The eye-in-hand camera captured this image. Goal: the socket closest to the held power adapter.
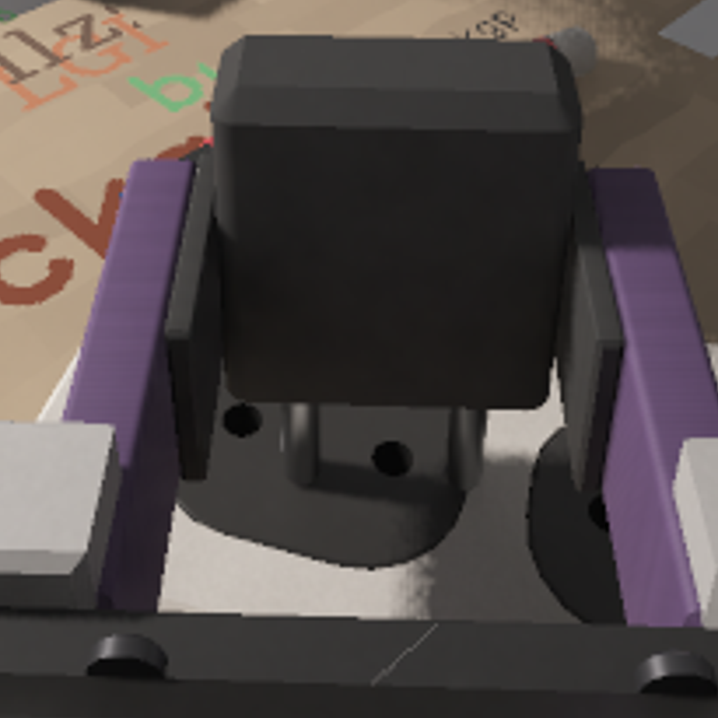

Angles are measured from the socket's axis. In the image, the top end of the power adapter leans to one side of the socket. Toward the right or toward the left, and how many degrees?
Toward the left, 1.9°

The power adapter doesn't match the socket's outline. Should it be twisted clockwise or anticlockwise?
clockwise

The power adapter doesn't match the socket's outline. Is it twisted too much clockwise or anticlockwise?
anticlockwise

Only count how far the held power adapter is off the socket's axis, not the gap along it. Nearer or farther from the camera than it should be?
nearer

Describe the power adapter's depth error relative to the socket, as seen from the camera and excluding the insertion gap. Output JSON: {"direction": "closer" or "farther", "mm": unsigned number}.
{"direction": "closer", "mm": 5}

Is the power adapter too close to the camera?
Yes.

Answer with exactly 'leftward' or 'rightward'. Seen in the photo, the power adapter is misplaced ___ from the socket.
rightward

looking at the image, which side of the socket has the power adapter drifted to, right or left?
right
